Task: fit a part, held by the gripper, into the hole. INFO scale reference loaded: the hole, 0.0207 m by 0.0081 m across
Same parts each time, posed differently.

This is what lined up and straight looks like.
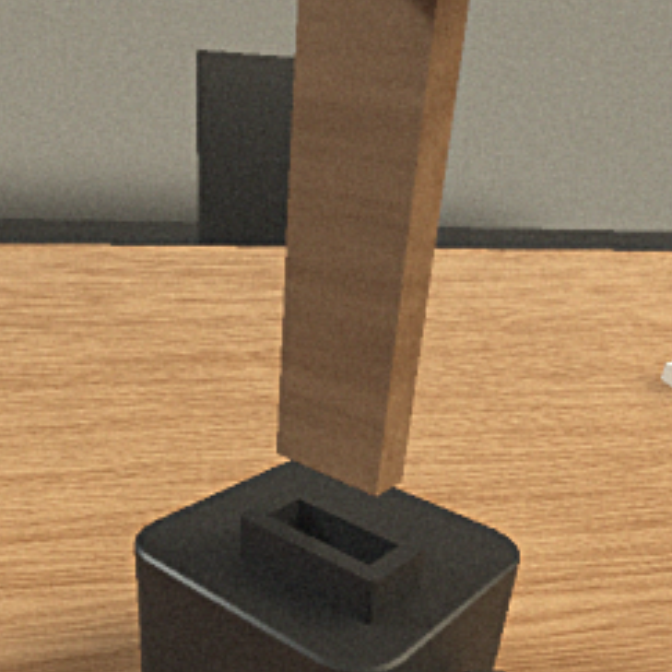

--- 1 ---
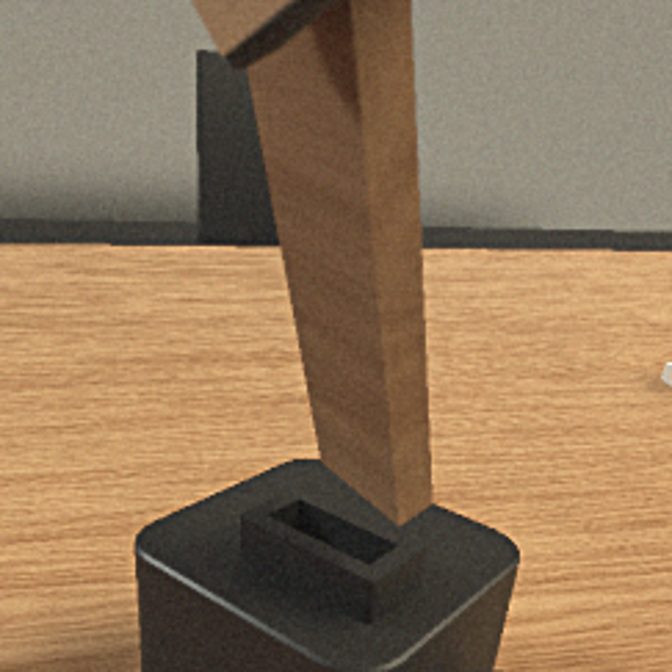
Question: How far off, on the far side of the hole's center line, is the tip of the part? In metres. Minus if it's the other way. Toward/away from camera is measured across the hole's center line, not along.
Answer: 0.001
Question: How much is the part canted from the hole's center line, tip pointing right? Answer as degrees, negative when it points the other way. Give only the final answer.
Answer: 10
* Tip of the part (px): (374, 482)
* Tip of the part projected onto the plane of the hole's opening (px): (369, 529)

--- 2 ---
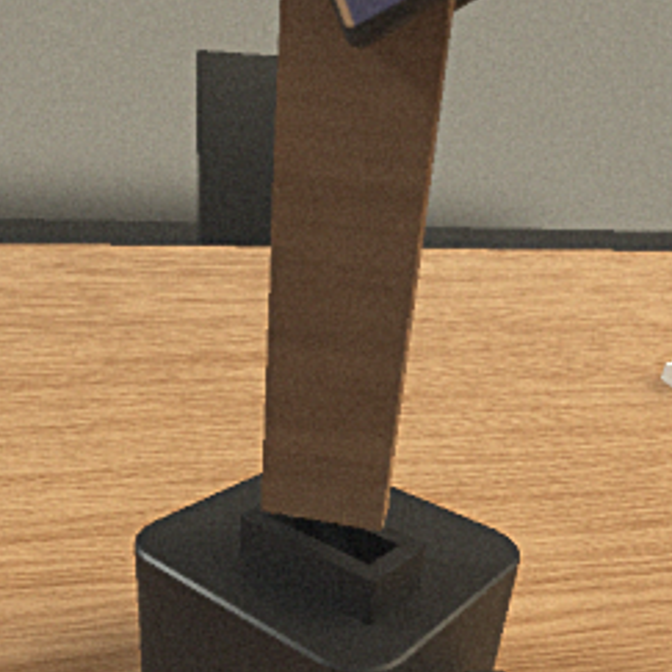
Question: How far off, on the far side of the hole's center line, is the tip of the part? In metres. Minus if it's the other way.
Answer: 0.001
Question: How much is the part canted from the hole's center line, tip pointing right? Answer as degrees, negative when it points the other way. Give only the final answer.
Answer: 0
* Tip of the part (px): (324, 511)
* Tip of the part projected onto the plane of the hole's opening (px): (323, 525)

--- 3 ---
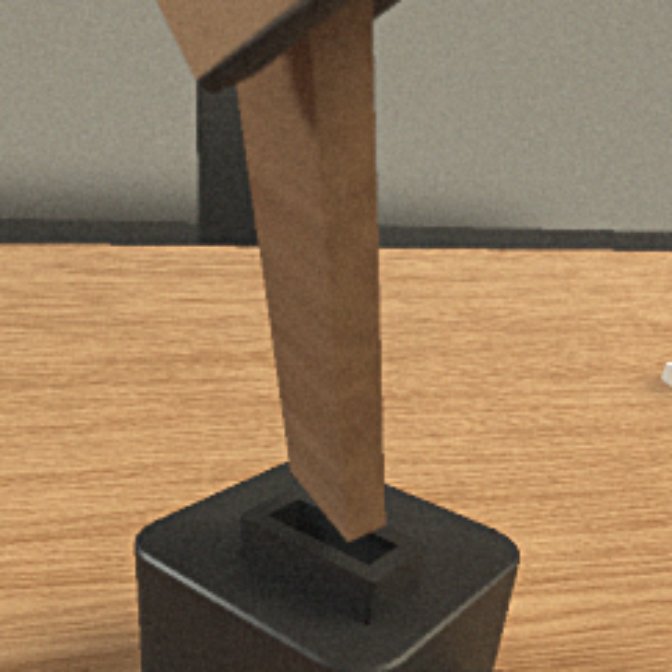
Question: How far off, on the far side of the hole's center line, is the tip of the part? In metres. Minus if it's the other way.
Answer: 0.003
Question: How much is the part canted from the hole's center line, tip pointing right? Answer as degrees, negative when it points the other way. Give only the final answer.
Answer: 7
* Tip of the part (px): (335, 497)
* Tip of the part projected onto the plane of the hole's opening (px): (333, 521)

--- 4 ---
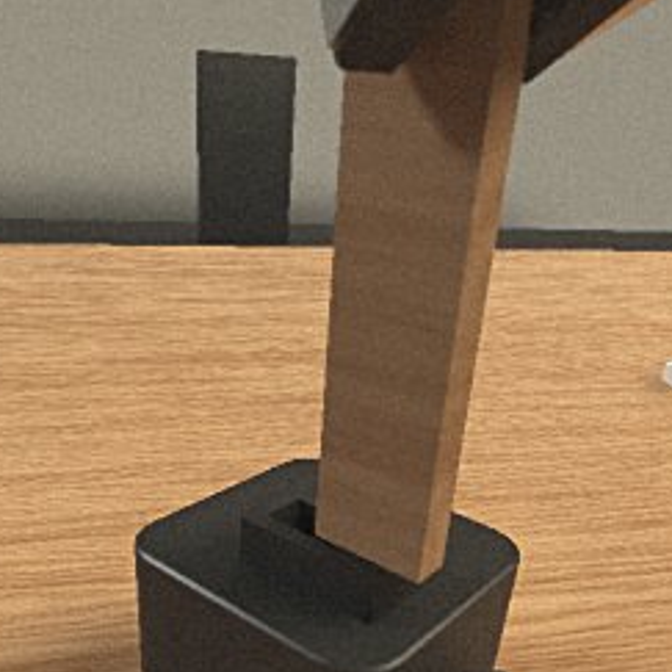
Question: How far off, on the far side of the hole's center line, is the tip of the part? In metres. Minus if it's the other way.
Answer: -0.005
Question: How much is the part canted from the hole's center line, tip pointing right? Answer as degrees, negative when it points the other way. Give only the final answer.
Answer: 1
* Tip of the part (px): (377, 550)
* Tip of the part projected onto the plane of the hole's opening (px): (376, 552)

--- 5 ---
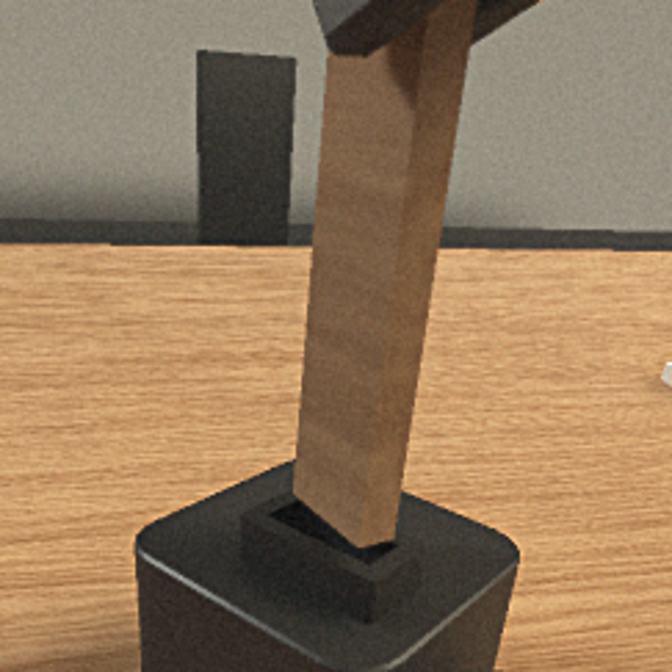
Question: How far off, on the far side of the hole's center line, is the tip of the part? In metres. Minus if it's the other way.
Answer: 0.002
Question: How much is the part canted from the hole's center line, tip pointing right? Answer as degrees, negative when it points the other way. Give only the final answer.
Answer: -1
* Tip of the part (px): (340, 516)
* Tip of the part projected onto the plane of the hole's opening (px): (339, 525)

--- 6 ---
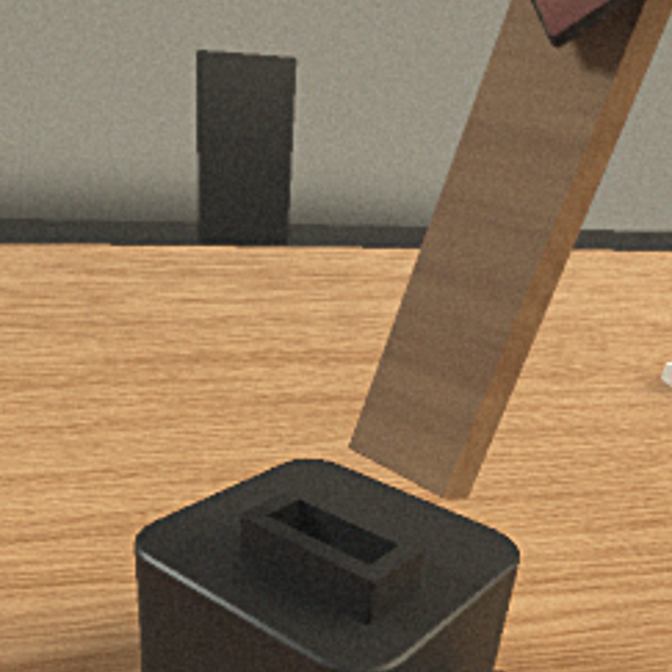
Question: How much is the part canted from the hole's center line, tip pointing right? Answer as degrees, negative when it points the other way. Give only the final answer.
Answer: -14
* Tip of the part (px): (405, 473)
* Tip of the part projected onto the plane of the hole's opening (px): (396, 537)

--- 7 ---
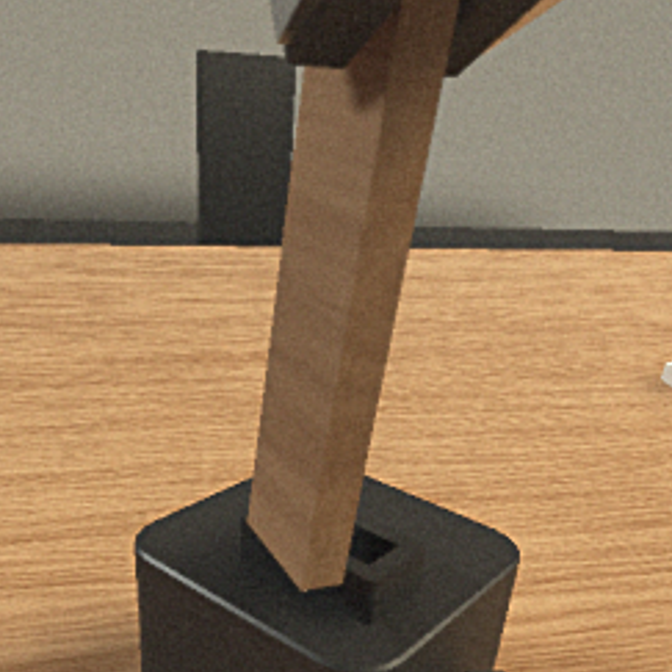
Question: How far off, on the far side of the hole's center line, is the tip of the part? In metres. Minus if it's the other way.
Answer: -0.009
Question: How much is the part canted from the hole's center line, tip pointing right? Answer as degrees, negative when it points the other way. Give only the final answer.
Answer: -5
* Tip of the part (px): (292, 552)
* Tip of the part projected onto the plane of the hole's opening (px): (292, 555)
